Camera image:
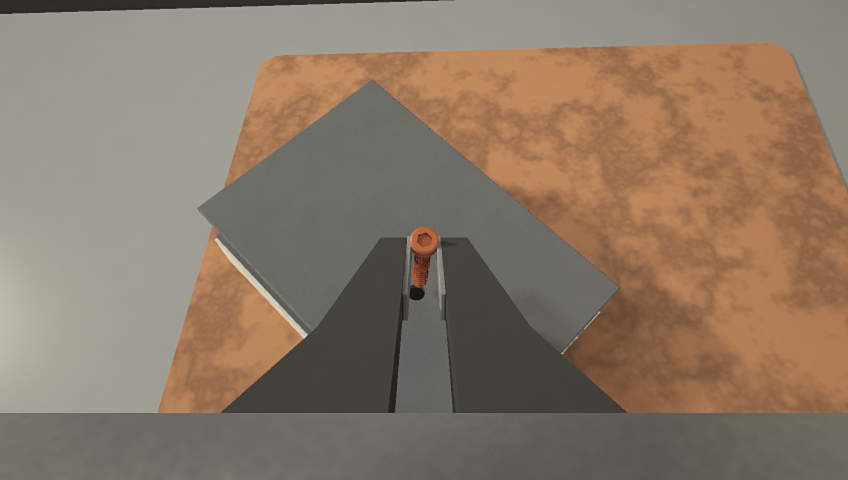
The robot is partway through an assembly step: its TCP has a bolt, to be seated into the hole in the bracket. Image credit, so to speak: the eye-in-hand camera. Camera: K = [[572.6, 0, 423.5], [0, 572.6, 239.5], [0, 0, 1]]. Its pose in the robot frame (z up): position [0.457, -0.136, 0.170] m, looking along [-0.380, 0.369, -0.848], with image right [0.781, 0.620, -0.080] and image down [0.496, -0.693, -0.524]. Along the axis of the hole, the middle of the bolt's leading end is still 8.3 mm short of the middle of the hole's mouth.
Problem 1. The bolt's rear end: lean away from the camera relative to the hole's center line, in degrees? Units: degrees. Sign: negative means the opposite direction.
-4
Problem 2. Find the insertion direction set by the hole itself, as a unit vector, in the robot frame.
[-0.16, 0.02, -0.99]
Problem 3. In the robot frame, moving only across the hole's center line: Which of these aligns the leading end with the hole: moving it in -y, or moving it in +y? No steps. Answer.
-y
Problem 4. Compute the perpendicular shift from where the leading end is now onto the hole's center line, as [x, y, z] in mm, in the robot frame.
[-0.4, -0.7, 0.1]
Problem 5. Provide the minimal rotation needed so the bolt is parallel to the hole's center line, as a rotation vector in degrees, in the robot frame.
[-3, -3, 0]
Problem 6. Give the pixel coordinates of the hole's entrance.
[416, 292]
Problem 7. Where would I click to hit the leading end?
[419, 280]
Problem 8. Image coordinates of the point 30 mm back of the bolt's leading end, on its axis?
[424, 240]
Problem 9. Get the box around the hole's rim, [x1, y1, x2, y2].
[407, 283, 425, 300]
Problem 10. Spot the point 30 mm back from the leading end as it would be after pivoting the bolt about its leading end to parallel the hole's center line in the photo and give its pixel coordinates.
[423, 230]
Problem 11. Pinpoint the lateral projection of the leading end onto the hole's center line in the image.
[417, 281]
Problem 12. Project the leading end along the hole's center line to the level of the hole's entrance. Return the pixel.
[419, 291]
